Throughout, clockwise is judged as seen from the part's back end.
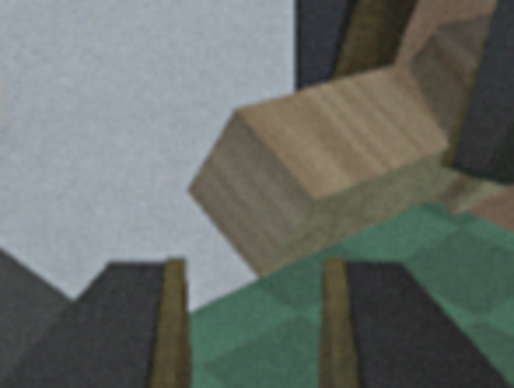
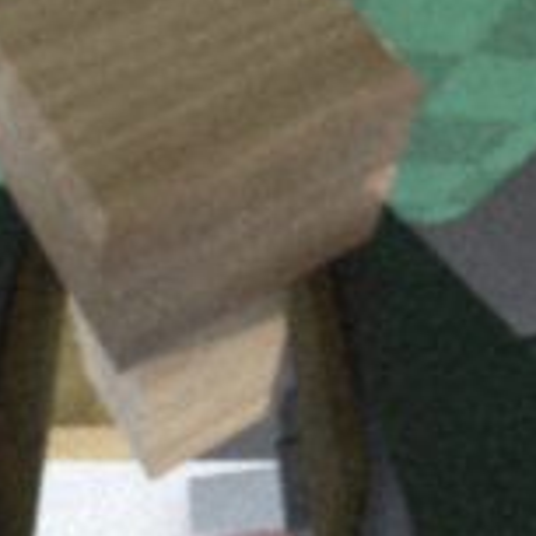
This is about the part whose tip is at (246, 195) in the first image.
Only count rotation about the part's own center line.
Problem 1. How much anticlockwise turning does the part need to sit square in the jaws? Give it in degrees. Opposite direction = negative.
-30.5

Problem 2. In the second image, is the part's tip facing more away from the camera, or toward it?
Away
